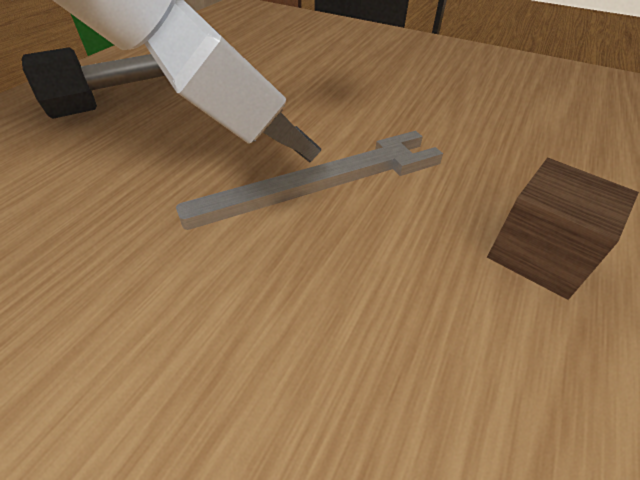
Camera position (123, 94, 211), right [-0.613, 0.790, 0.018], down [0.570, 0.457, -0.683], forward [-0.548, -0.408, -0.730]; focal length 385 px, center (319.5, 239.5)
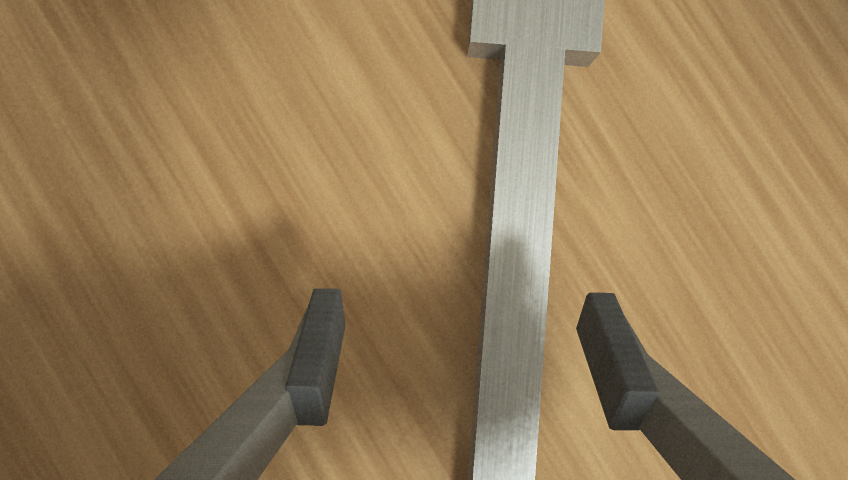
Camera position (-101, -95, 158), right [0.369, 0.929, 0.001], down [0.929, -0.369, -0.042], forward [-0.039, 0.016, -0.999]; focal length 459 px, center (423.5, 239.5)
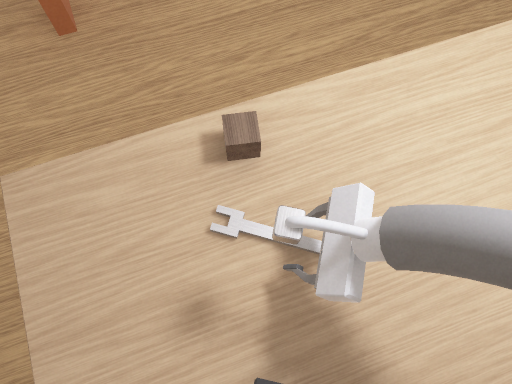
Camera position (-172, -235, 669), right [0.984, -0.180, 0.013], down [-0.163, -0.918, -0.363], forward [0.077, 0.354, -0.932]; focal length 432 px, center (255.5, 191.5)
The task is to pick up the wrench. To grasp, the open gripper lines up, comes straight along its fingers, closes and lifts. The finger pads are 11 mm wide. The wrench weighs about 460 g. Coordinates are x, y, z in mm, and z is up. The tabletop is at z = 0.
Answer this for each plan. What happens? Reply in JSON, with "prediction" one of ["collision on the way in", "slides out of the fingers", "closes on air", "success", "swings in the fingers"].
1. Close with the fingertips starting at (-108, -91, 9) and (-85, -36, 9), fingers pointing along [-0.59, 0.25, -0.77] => {"prediction": "success"}
